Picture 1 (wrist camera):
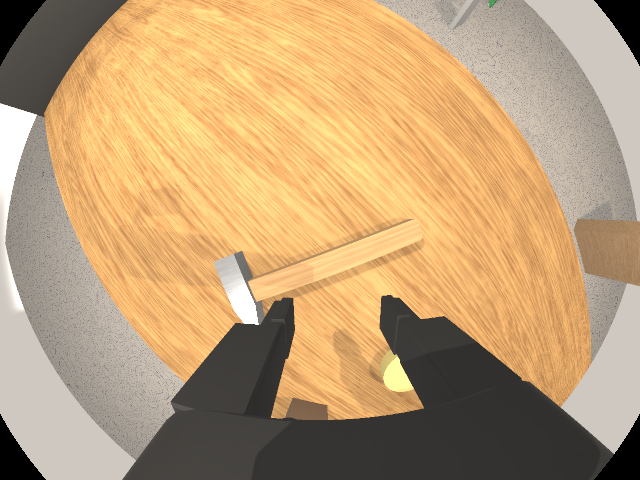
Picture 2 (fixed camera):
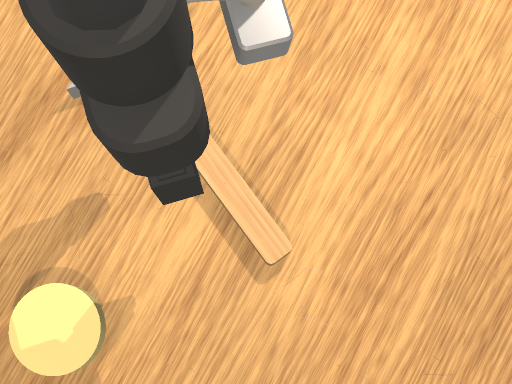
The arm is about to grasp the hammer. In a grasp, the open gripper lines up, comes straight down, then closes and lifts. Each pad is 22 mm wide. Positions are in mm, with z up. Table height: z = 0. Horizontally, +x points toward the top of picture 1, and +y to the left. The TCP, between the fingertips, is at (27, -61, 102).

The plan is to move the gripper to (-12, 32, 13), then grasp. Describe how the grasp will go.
It's held firmly, and lifts cleanly.

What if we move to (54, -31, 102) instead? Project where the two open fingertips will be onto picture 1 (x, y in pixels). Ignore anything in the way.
(248, 274) and (337, 274)

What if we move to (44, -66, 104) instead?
(300, 291) and (389, 289)
